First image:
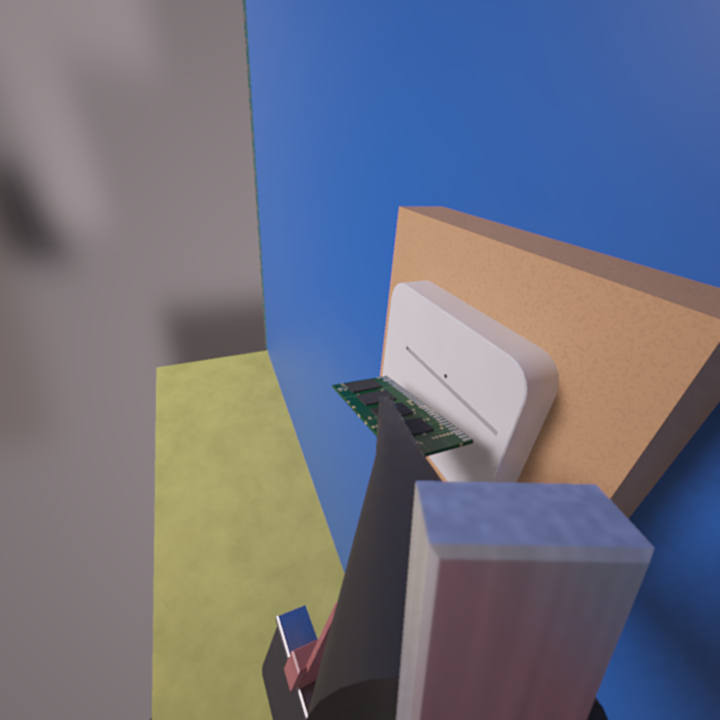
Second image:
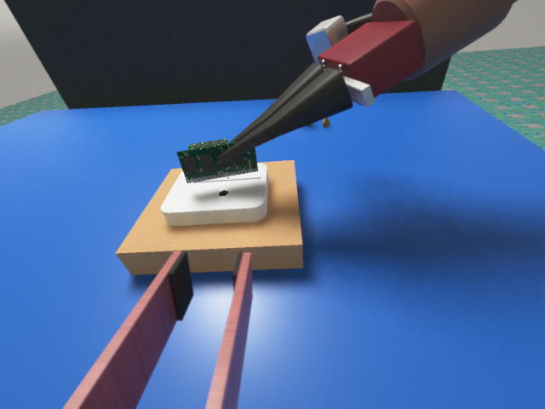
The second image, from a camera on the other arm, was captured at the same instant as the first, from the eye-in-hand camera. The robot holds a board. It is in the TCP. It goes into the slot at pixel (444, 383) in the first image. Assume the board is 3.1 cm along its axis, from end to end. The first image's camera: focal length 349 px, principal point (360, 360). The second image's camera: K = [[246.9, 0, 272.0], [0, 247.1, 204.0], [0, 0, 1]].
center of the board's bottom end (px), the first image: (422, 403)
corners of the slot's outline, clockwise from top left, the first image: (406, 345), (497, 430), (495, 435), (406, 349)
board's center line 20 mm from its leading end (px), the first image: (382, 411)
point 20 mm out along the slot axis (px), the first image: (404, 392)
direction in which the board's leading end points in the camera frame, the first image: [0.91, -0.13, 0.39]
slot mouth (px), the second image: (227, 180)
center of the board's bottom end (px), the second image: (223, 177)
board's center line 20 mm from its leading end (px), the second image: (218, 157)
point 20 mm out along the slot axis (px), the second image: (222, 161)
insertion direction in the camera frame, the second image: [0.09, 0.78, 0.62]
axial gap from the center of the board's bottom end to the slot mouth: 9.2 mm
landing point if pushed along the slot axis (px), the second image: (225, 185)
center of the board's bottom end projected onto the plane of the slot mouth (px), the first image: (439, 398)
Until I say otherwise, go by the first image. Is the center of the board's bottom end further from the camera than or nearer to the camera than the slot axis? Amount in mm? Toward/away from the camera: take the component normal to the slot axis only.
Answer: 6.4 mm further
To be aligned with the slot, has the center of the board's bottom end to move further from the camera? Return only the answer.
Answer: no
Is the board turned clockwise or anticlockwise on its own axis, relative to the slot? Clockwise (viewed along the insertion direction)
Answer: anticlockwise
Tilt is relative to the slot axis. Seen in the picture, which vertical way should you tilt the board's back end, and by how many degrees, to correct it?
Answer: Down, 1.7°
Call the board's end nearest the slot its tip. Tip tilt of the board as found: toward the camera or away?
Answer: As found, the tip is tilted 1.6° away from the camera.
